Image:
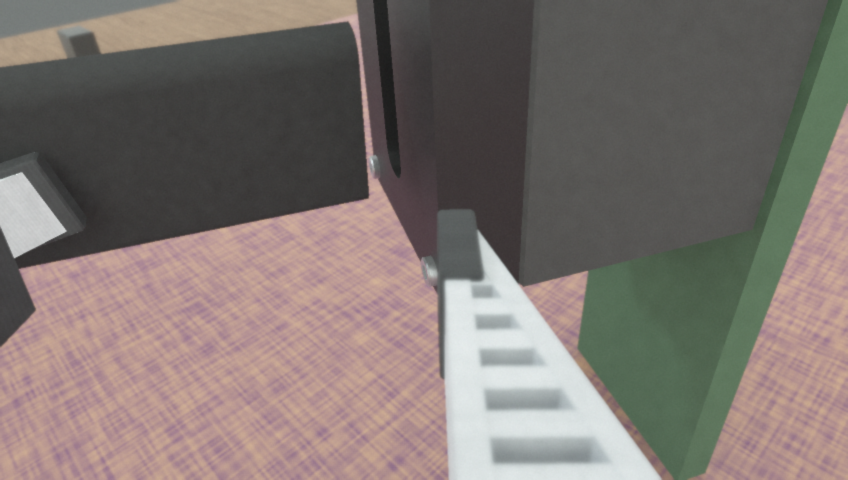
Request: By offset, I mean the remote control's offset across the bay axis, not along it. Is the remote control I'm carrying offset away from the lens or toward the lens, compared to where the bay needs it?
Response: It's offset away from the lens.

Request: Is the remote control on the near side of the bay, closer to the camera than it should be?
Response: No

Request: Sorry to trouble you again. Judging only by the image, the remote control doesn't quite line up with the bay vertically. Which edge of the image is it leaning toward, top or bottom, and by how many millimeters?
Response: Bottom, 7 mm

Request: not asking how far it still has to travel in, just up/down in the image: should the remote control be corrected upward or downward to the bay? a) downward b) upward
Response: b

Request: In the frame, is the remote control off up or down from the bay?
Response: down
